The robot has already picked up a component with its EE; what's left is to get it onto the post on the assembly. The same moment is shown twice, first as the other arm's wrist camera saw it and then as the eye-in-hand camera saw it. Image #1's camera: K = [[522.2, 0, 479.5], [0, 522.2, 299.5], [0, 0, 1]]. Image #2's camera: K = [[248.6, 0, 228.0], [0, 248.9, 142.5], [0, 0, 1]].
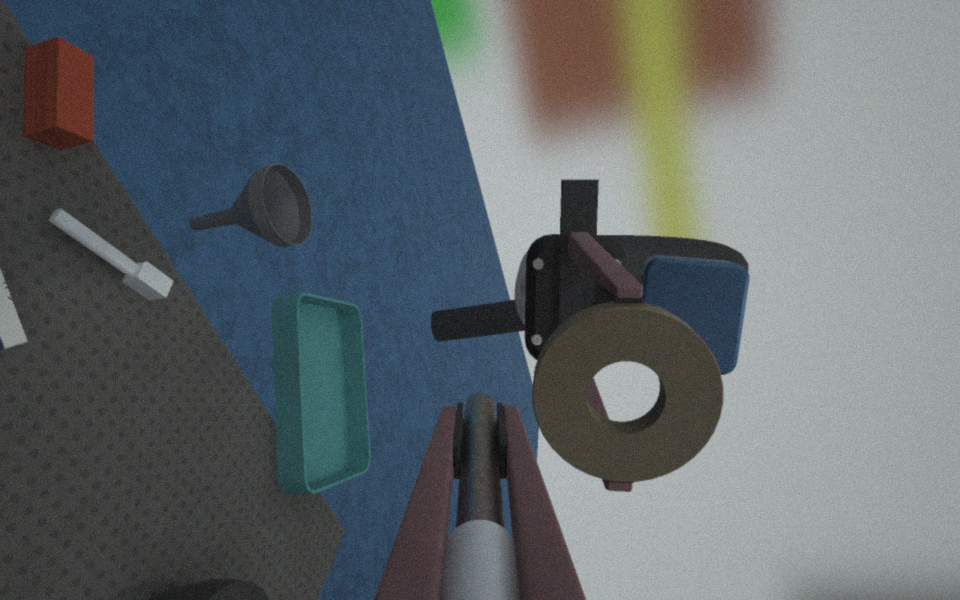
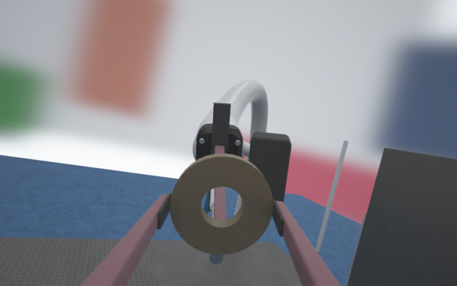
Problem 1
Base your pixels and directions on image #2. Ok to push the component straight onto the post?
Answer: Not yet. Swing the component's tail end 7° farther from the camera, pivoting on its leading end. Move the component 30.1 mm farther from the camera. Then slide it straight on.

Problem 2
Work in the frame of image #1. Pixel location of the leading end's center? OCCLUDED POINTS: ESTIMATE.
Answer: (625, 398)

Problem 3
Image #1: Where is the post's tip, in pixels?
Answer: (480, 406)

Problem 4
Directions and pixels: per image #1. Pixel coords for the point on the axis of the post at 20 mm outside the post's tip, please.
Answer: (480, 373)

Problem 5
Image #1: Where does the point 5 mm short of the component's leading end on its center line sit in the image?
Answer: (622, 389)

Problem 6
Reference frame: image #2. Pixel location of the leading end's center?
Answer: (221, 201)

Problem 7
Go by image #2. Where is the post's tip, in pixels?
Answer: (216, 258)

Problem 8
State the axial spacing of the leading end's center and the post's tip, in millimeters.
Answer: 3.3 mm

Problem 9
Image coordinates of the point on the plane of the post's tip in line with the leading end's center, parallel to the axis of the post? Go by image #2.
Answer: (221, 197)

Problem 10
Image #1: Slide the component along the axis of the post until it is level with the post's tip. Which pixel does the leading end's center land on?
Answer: (630, 404)

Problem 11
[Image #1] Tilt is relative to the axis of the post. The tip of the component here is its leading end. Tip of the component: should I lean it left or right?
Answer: Right.

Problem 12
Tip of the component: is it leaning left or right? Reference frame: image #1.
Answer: Left.
